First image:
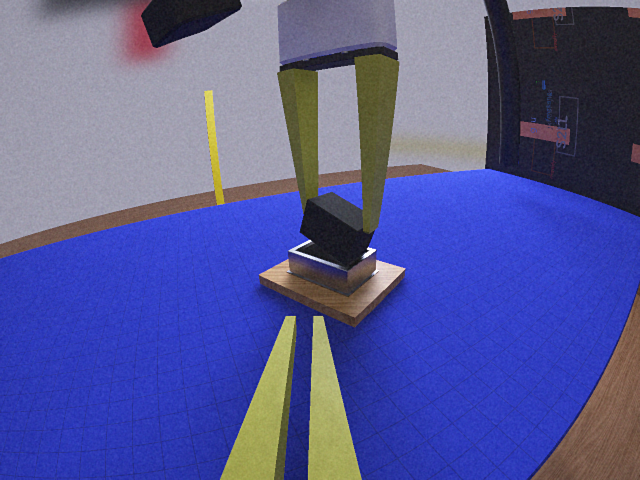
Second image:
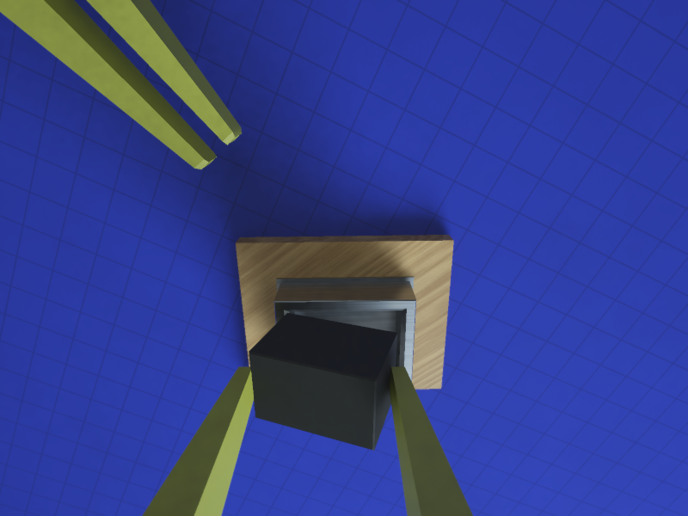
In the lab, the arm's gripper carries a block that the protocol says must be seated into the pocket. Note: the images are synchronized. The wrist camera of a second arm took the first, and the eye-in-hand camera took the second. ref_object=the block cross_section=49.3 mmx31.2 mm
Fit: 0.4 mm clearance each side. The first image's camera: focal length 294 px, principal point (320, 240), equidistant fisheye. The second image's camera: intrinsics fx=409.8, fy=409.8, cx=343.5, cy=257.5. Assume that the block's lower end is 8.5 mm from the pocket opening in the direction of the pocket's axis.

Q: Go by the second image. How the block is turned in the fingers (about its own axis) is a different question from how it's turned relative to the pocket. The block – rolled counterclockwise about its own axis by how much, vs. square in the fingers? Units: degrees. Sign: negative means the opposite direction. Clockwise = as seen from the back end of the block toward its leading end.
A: 0

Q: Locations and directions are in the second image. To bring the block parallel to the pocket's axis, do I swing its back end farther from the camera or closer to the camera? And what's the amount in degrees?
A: Closer, 1 degree

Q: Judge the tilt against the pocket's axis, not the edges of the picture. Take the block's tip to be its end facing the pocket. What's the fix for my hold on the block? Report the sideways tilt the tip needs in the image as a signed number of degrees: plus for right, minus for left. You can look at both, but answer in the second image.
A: -20°

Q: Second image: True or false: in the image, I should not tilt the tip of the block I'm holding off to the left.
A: False

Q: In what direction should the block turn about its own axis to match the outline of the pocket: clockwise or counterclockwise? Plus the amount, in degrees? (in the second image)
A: Counterclockwise, 1 degree

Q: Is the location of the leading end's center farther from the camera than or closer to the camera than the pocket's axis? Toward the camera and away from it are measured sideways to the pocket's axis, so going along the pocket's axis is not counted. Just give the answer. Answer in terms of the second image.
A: Closer

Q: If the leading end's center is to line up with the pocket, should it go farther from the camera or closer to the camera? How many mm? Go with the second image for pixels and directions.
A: Farther, 1 mm
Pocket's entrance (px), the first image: (331, 250)
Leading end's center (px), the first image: (333, 242)
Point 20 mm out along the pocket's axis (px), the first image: (331, 228)
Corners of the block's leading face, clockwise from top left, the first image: (300, 232), (323, 222), (365, 251), (344, 265)
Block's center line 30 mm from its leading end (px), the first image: (342, 211)
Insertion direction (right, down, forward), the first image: [0.04, 0.92, 0.40]
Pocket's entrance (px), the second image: (345, 344)
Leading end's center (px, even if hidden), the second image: (340, 352)
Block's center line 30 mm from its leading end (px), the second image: (312, 397)
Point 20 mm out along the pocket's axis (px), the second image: (345, 371)
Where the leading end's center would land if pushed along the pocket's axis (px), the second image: (340, 342)
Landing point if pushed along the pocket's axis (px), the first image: (333, 251)

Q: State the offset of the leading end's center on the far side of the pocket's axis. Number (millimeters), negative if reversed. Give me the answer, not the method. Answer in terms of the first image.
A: -2

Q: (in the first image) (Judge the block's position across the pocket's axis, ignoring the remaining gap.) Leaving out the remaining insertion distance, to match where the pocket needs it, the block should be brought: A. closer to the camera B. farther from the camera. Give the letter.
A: B

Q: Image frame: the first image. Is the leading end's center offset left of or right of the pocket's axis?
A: Right

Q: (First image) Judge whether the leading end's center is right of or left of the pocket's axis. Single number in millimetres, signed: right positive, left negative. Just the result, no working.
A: 1
